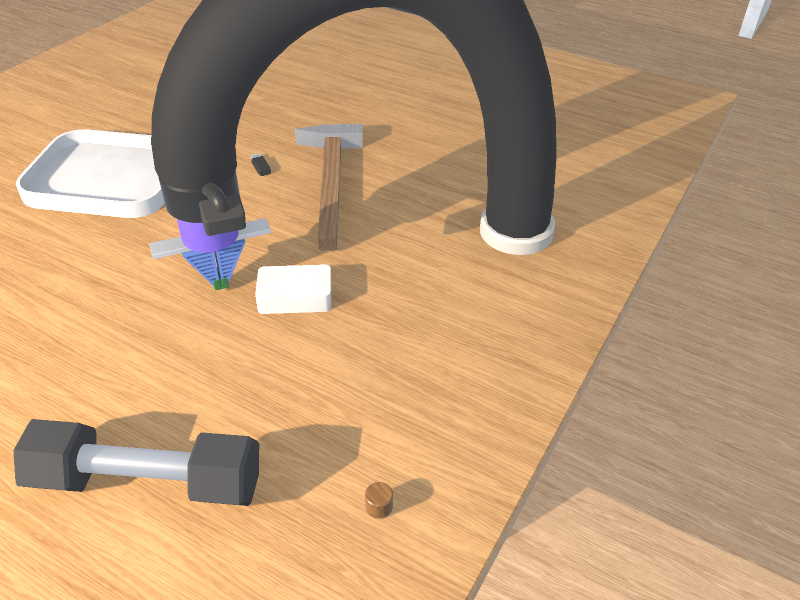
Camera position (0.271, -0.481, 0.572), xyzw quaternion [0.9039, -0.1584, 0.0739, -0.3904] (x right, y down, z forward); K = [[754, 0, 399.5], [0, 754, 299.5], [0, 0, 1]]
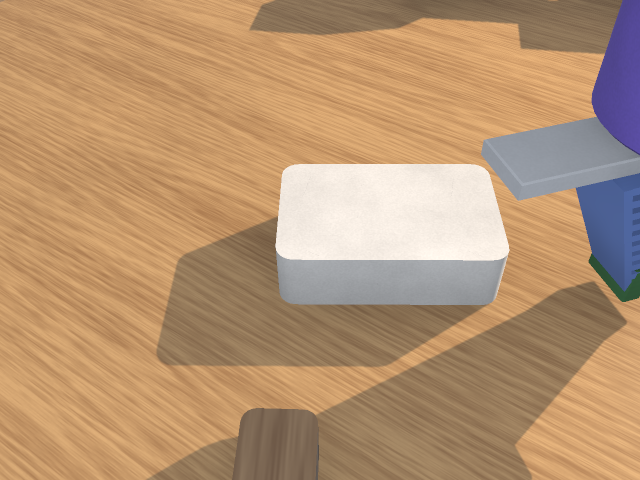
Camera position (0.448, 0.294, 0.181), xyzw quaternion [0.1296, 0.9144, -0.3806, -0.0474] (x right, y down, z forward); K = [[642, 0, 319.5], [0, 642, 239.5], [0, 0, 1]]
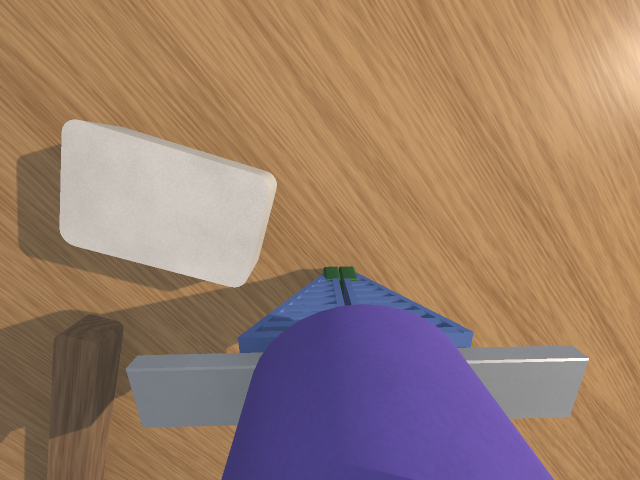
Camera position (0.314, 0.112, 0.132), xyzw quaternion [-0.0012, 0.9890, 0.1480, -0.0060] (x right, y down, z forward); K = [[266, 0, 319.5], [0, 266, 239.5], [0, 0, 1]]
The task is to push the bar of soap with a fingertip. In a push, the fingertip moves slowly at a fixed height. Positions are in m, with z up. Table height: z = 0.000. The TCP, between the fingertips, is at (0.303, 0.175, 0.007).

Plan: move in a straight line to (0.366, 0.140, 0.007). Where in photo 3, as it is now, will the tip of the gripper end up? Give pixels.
(208, 220)

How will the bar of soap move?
It slides along with almost no turn.
